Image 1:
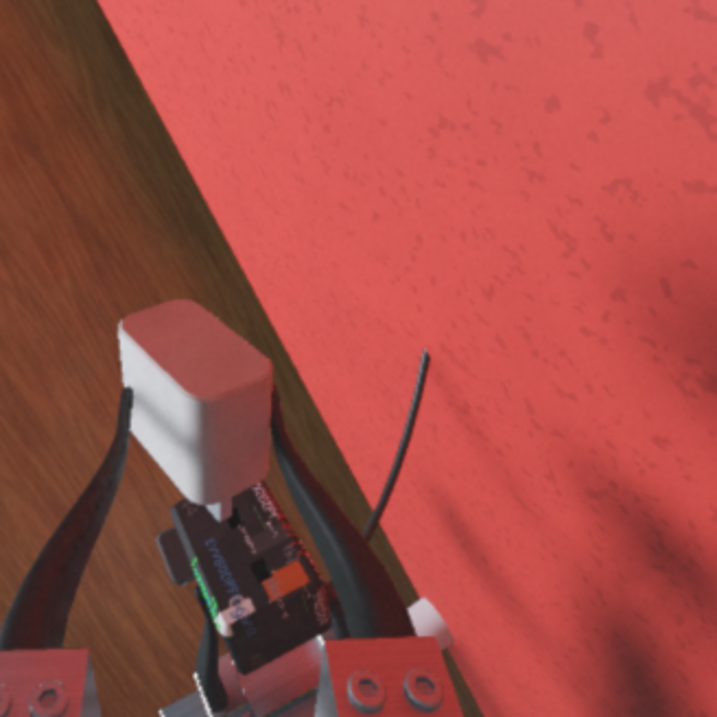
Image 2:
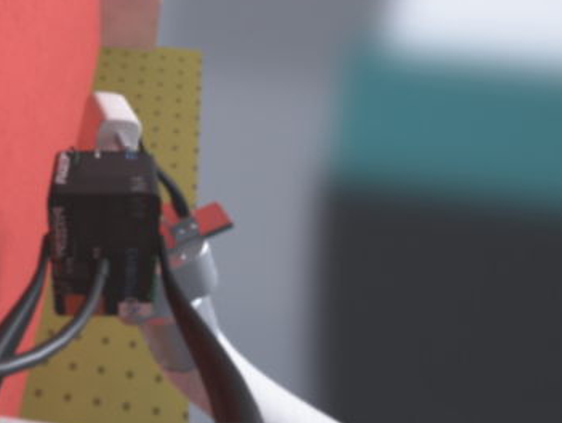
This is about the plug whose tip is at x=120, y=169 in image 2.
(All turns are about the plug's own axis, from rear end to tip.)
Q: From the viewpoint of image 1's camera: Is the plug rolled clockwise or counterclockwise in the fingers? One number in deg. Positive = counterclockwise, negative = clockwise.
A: +32
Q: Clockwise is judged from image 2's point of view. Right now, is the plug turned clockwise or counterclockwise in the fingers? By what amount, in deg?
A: clockwise, 32 degrees
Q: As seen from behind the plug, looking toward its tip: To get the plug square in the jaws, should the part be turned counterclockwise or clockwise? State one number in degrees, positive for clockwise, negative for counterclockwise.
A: +32
